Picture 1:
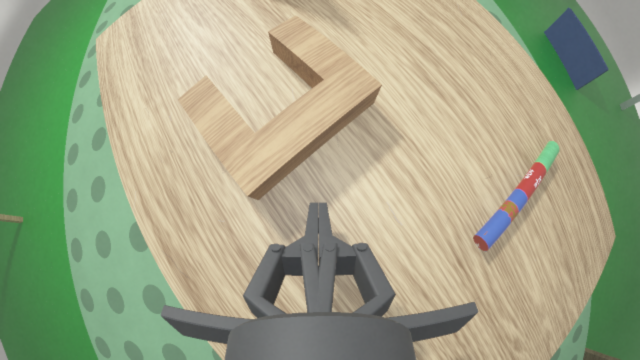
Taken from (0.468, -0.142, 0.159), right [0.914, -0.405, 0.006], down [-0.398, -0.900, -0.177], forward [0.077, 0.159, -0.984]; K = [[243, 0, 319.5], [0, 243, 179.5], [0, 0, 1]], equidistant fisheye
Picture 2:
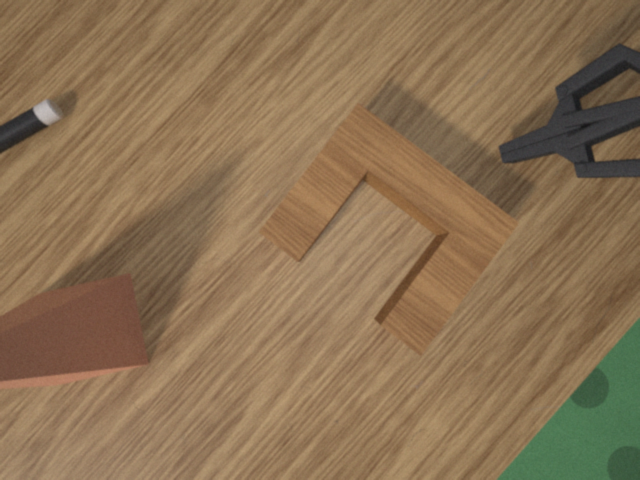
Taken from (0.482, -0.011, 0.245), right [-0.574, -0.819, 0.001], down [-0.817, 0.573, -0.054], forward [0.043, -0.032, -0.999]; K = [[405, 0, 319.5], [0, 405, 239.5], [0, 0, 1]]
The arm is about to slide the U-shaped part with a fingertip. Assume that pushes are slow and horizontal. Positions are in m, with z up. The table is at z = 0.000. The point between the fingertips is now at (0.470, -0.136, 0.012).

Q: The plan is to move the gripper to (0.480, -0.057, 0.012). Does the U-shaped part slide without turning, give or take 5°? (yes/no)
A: yes

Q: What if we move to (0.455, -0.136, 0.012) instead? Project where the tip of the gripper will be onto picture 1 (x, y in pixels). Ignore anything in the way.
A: (295, 222)
